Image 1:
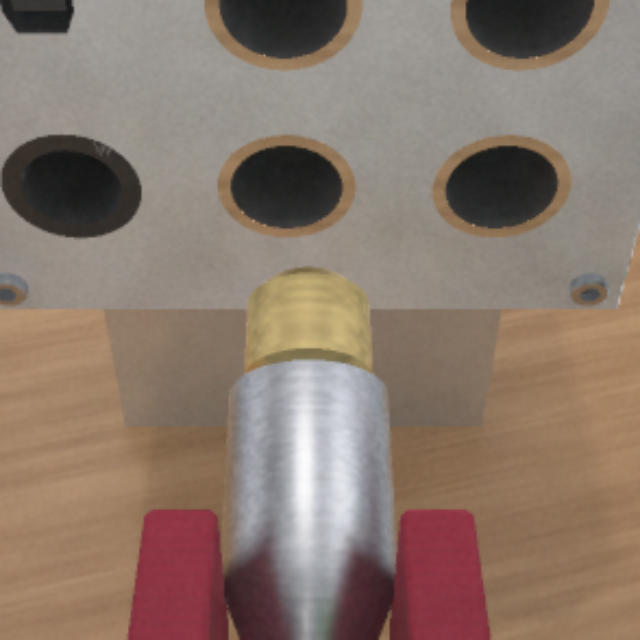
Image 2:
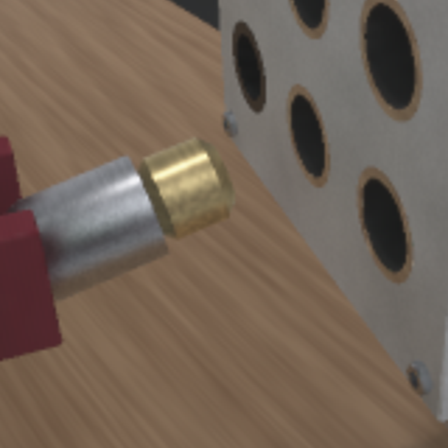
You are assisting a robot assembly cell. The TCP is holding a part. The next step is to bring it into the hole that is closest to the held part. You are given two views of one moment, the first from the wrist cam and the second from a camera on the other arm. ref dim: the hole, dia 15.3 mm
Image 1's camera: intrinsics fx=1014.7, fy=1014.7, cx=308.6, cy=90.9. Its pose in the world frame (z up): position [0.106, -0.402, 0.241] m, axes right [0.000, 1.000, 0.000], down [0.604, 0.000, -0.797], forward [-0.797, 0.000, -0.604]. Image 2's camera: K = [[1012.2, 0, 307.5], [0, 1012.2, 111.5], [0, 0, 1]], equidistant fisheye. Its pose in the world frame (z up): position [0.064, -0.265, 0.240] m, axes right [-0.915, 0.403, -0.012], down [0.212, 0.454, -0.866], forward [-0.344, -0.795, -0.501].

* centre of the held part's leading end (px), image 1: (308, 289)
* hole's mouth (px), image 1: (286, 188)
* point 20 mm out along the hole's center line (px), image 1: (283, 301)
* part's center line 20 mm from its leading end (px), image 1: (308, 448)
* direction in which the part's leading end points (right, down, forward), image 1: [0.00, -0.75, 0.67]
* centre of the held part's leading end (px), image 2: (223, 172)
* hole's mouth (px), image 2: (307, 136)
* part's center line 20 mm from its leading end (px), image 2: (114, 218)
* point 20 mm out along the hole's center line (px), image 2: (200, 161)
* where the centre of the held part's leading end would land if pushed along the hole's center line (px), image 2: (314, 150)
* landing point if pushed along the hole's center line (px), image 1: (308, 195)

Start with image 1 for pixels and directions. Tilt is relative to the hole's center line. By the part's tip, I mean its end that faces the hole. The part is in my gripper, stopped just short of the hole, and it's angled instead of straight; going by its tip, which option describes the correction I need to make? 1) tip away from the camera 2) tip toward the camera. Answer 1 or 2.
1

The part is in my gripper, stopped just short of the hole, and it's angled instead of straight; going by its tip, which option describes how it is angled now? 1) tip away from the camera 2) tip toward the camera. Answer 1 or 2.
2

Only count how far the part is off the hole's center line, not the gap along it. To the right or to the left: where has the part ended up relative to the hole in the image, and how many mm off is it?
To the right, 3.0 mm

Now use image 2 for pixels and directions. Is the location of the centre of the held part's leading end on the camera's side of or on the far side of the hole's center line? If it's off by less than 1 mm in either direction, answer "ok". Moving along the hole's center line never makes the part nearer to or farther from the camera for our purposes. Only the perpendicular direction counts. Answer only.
camera's side
